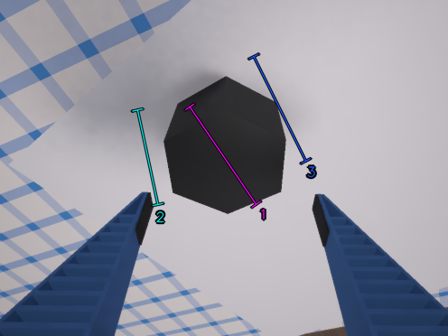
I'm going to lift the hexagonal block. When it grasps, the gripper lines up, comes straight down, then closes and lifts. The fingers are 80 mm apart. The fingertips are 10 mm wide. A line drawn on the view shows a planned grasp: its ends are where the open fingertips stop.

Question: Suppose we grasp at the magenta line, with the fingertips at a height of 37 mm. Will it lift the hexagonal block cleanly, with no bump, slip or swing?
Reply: Yes.
